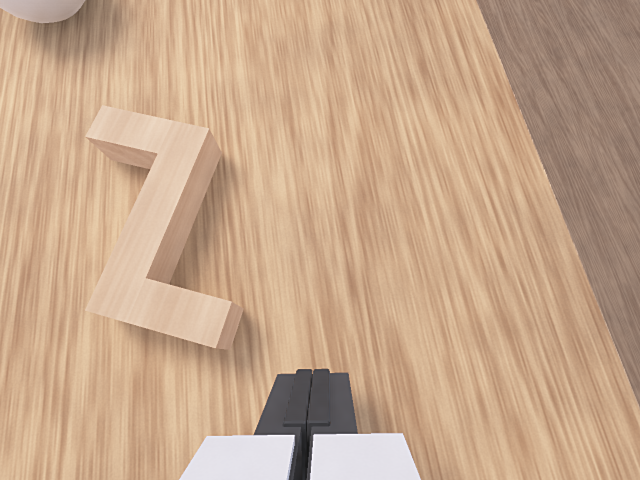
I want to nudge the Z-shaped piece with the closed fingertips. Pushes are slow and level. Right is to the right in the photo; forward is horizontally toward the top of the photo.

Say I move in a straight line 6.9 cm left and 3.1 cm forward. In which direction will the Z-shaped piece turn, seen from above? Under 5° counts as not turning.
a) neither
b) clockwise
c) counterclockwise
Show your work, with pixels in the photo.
The push goes from (313, 392) to (153, 314).
In the photo, it goes mostly left.
The center of mass is at (162, 220). Projected to the push's height, it's at (158, 217).
The push's line passes below the center of mass.
Pushing left, below the center of mass, turns it clockwise.
Answer: b

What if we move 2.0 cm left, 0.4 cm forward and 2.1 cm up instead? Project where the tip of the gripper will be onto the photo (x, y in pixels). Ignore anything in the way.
(253, 385)

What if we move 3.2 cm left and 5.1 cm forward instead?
(241, 266)

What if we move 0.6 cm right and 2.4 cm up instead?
(326, 399)

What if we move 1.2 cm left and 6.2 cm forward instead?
(287, 243)
